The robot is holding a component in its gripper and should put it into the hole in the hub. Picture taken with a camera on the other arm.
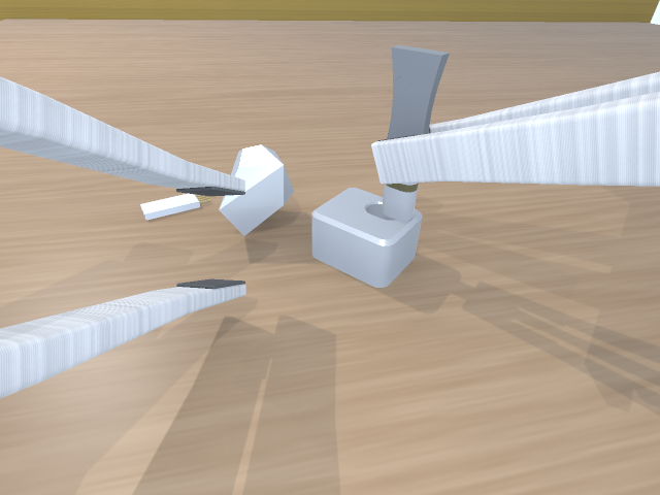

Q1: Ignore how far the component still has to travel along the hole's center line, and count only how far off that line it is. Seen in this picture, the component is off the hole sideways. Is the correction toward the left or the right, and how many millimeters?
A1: Toward the left, 5.6 mm
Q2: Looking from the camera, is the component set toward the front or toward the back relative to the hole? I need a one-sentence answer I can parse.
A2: It is set toward the front.
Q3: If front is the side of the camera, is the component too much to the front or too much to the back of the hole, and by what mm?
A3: Too much to the front, 1.8 mm.
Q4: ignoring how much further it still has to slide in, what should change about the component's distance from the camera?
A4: make it farther
